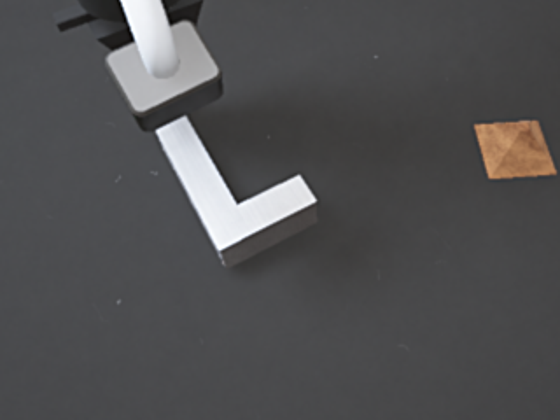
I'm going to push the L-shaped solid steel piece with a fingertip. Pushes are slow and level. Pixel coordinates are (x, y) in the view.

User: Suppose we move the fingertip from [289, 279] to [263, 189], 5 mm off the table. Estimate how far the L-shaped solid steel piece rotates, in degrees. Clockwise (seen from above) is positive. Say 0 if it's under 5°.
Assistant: -19
